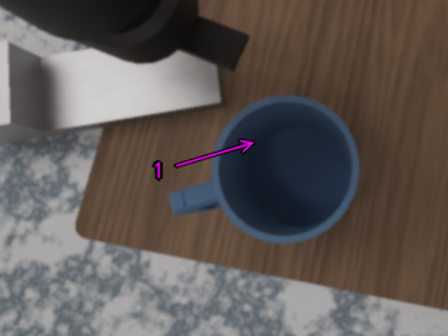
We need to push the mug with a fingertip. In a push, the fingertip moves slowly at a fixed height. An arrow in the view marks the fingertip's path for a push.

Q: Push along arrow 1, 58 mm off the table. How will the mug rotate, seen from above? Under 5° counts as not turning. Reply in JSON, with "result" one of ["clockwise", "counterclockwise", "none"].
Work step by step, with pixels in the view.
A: The push goes from (176, 165) to (252, 143).
In the view, it goes mostly right.
The center of mass is at (285, 175). Projected to the push's height, it's at (281, 173).
The push's line passes above the center of mass.
Pushing right, above the center of mass, turns it clockwise.
Answer: {"result": "clockwise"}
